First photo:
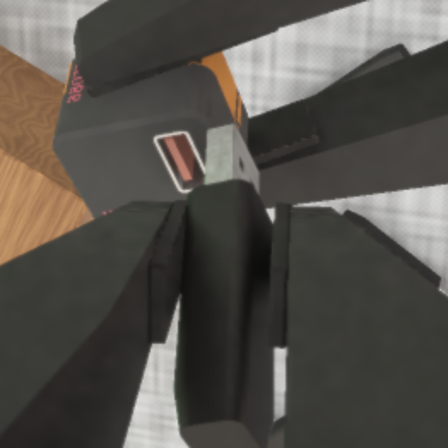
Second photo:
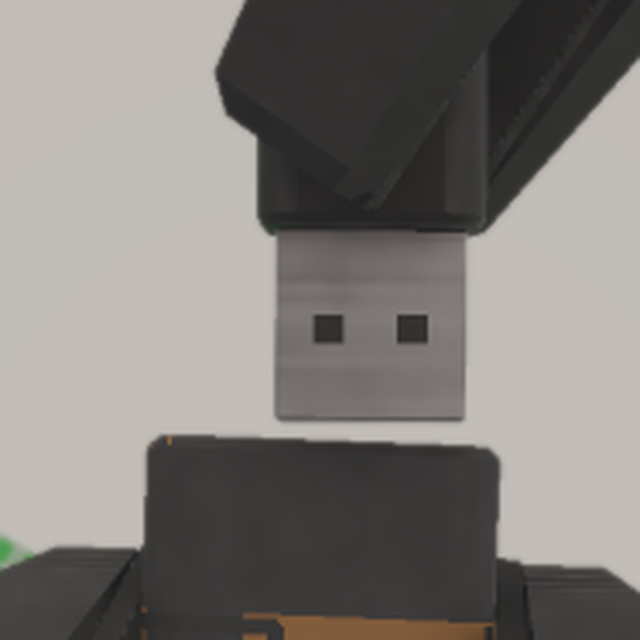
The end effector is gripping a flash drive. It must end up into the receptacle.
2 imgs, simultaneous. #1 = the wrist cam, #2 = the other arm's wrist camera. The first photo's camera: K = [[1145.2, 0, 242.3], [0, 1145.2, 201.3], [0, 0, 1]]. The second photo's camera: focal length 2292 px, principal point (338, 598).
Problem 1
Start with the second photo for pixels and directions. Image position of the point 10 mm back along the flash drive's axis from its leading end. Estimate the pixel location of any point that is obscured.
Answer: (371, 263)

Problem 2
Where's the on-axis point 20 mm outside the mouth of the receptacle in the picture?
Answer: (362, 144)

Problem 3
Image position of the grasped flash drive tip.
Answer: (369, 421)

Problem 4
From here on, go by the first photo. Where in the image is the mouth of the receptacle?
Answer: (183, 162)

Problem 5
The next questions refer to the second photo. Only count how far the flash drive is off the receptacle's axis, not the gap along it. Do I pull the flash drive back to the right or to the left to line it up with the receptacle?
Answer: left

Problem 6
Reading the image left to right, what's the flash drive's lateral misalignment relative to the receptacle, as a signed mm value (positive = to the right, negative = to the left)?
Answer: +1 mm

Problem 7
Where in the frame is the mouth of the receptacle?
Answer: (350, 443)

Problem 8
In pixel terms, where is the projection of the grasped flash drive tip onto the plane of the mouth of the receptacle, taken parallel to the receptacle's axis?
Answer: (369, 439)

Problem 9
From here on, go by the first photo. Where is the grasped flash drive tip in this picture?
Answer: (233, 151)

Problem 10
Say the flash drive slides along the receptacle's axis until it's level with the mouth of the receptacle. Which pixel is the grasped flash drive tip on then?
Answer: (234, 146)

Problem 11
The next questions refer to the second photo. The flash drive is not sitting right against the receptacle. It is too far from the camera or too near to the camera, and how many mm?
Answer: Too near to the camera, by 9 mm.

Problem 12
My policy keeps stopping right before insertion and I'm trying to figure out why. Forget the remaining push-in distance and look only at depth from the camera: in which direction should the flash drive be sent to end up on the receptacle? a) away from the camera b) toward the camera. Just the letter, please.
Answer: a

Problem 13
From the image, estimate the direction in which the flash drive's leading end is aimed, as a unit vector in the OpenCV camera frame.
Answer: [-0.01, 1.00, 0.05]

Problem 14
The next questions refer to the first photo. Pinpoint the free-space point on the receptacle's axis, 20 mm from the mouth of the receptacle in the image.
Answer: (172, 260)

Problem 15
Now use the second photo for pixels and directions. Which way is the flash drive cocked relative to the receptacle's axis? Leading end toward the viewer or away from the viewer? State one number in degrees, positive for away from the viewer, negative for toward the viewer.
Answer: 0.8

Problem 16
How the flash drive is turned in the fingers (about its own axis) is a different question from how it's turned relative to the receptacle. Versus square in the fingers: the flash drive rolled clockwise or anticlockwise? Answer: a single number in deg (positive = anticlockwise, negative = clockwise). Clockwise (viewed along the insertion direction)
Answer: 18.4

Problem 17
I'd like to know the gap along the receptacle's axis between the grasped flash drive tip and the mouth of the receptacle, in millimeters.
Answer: 1 mm
